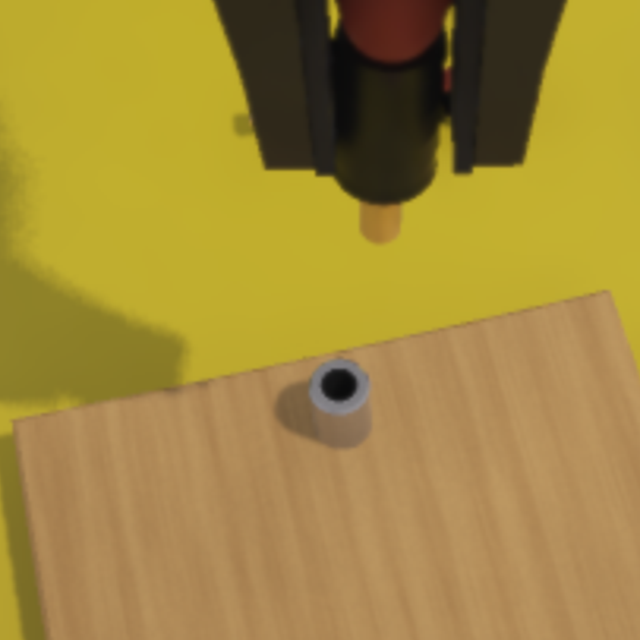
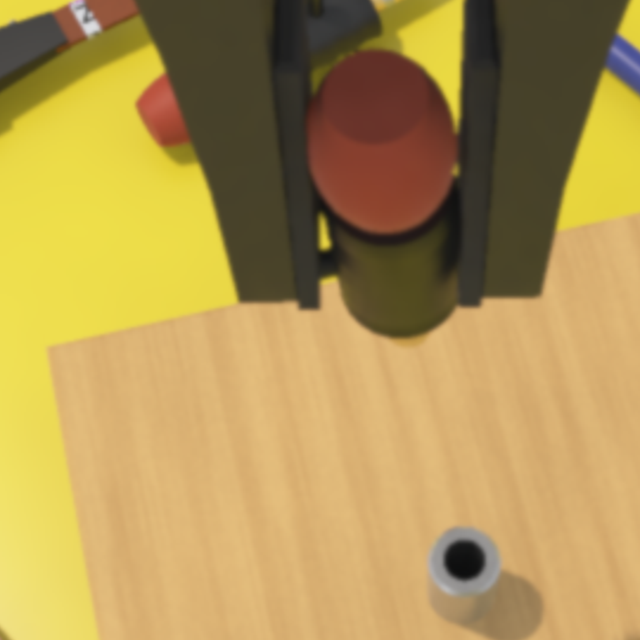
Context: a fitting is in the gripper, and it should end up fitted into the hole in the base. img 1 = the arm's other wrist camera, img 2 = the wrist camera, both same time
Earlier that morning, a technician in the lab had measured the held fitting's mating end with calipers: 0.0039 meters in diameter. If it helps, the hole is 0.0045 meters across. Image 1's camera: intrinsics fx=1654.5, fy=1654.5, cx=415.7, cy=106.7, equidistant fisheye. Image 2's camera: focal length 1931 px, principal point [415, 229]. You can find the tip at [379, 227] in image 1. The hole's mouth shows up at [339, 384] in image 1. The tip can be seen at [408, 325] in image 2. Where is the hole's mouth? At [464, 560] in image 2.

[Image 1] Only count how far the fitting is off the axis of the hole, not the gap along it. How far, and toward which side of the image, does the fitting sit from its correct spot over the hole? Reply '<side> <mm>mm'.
right 5.4mm
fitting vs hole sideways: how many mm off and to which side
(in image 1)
5.4 mm, right
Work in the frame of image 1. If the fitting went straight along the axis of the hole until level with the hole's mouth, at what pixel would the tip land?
[387, 429]
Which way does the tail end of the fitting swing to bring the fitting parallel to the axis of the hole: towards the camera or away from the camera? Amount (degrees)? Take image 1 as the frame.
Towards, 3°
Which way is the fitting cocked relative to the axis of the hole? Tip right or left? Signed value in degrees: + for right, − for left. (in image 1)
-3
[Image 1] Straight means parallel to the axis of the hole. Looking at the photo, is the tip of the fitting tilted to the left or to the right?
To the left.
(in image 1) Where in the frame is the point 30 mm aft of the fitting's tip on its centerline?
[391, 19]
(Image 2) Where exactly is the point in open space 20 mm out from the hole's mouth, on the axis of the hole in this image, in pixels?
[470, 500]
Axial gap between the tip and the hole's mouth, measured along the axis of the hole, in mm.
48.4 mm
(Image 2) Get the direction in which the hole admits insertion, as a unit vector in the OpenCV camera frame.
[0.00, 0.43, 0.90]
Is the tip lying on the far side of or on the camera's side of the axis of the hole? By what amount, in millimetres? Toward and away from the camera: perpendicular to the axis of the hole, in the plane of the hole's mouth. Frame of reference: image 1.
Camera's side, 6.2 mm
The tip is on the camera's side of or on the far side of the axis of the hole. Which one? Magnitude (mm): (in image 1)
Camera's side, 6.2 mm
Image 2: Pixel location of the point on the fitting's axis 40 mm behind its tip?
[377, 114]
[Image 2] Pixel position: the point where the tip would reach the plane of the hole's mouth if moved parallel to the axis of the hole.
[407, 505]
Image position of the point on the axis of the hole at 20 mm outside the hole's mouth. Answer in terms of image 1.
[331, 310]
